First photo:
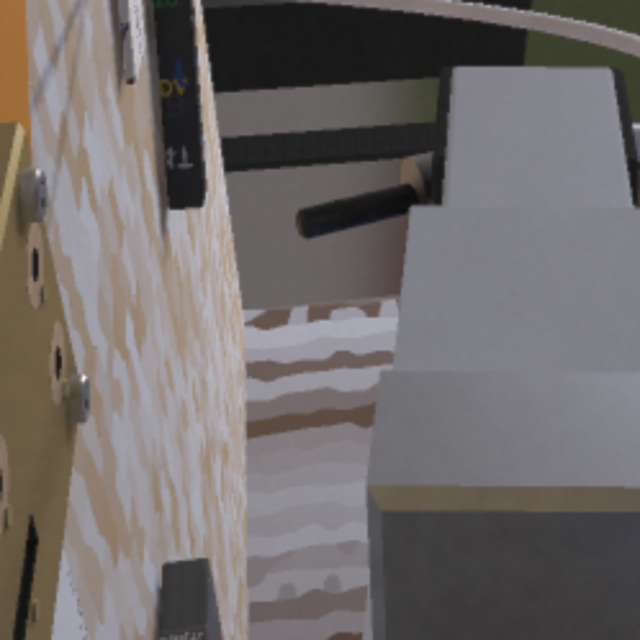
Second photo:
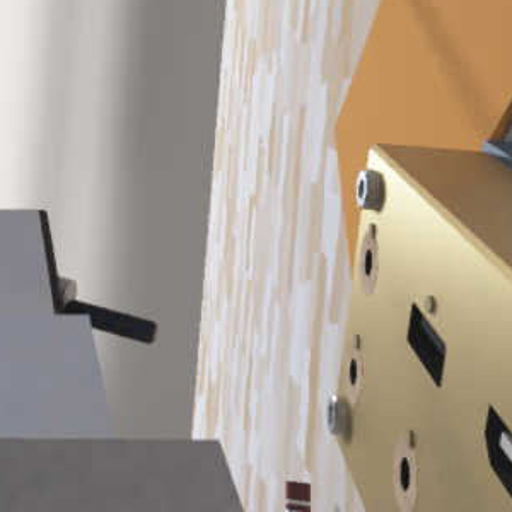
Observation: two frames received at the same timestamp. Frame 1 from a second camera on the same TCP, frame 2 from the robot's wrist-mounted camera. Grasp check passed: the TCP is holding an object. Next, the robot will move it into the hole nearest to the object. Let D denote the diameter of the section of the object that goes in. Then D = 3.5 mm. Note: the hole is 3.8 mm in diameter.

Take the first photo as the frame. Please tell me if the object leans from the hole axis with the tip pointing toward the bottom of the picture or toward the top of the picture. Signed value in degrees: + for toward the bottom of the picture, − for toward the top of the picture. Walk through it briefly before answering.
Tip at (298, 225)
10 mm back along its center line: (382, 204)
If it were straight, that would be at (387, 217)
The difference has a component of 13.5 px toward the top of the picture
At about 8.91 px/mm, that's 13.5 / 8.91 = 1.5 mm
Its rear end leans asin(1.5 / 10) = 9° that way, so its tip points toward the bottom of the picture
Answer: 9

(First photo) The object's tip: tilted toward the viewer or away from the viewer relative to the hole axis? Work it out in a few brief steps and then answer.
If it were straight, the object would be seen about 89° from end-on
It's seen about 102° from end-on
Its rear end leans 102 - 89 = 13° away from the viewer, so its tip points toward the viewer
Answer: toward

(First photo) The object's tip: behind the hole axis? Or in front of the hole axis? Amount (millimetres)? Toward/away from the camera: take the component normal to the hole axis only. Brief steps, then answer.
The first photo: tip at (298, 225), hole at (34, 264)
The second photo: tip at (155, 333), hole at (353, 372)
Let g be the gap along the axis, d the offset away from the first photo's camera, and s the offset downward in the first photo
s ≈ -1.8 mm
In the first photo it looks 27.9 mm out along the axis: 0.98 g + 0.19 d = 27.9
In the second photo it looks -2.3 mm across the axis (down is positive): -0.95 d - 0.3 s = -2.3
Solving: g = 27.9 mm, d = 3.0 mm
Answer: behind, 3.0 mm
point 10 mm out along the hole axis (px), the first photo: (131, 256)
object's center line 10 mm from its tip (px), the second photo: (91, 316)
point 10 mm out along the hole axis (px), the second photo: (281, 363)
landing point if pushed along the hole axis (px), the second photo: (349, 355)
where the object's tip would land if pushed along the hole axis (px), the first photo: (40, 247)

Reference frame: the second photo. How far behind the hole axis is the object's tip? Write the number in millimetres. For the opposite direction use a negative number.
2.6
